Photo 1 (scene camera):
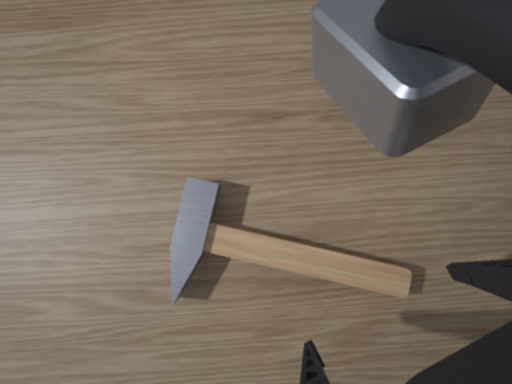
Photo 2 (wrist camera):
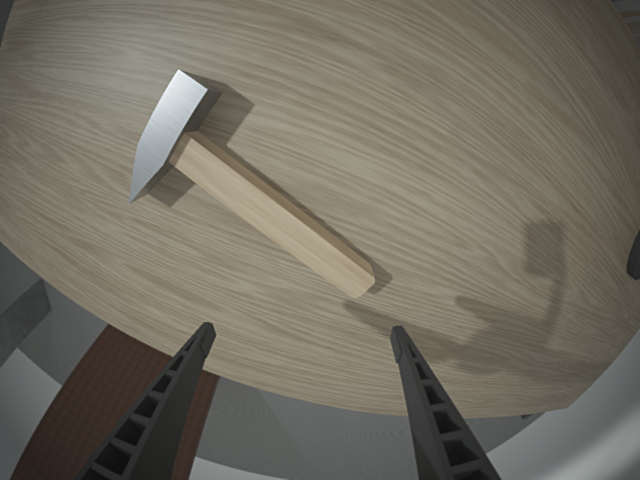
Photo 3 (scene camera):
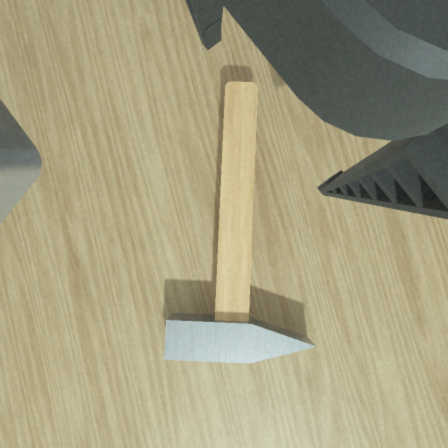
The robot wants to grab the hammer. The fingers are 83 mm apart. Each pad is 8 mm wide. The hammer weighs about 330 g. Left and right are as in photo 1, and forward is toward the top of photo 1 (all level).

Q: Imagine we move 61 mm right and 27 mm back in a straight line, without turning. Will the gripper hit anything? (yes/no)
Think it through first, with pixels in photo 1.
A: Path of the gripper's tip: (382, 309) to (498, 362)
Height above the table: 76 mm to 76 mm
Nothing is in the way.
Answer: no
